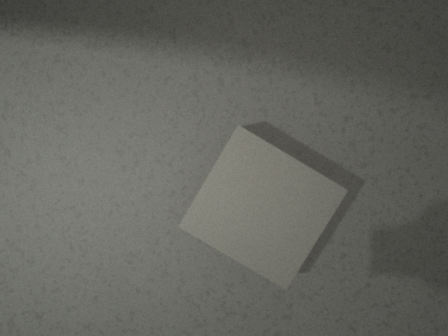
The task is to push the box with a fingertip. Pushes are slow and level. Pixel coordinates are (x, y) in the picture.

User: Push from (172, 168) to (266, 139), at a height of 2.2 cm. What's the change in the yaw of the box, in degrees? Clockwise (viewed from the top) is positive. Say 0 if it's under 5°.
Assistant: 33
